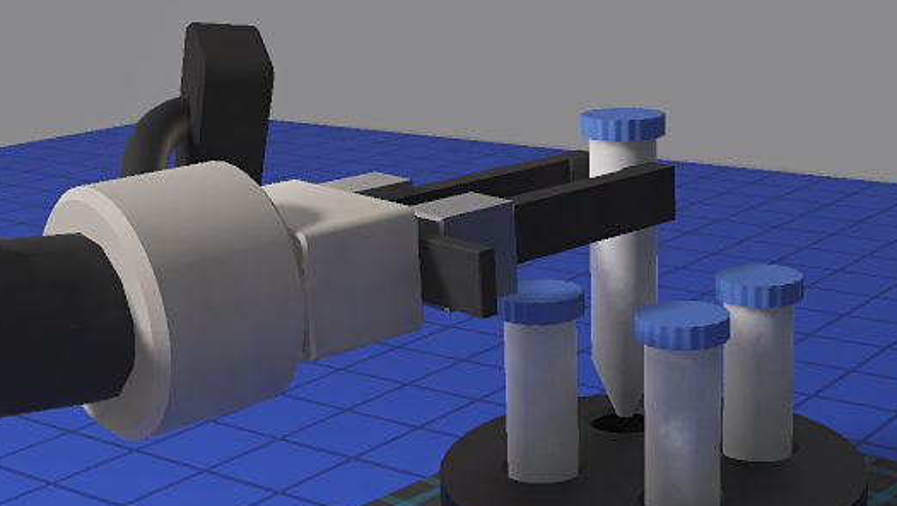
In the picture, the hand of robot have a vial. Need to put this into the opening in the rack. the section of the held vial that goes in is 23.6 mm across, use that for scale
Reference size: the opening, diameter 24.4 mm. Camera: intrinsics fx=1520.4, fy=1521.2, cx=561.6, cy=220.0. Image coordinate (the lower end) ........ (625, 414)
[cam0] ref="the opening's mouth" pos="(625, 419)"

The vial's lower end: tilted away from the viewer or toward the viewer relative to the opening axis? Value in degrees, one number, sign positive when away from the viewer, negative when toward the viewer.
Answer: 0
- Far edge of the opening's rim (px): (624, 407)
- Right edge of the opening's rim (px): (658, 419)
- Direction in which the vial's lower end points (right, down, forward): [0.02, 0.98, 0.22]
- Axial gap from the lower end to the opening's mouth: 2.0 mm
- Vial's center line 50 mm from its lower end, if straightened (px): (623, 280)
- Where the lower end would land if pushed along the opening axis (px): (625, 419)
